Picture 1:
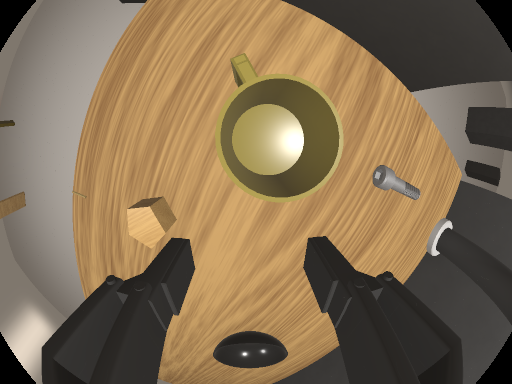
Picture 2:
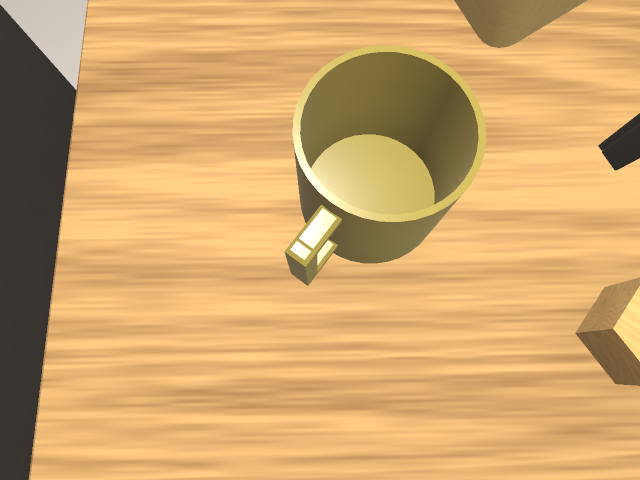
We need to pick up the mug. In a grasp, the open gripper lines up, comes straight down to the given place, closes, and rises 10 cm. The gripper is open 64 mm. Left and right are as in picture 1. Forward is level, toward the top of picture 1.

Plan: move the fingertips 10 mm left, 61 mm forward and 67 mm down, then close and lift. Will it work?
Yes
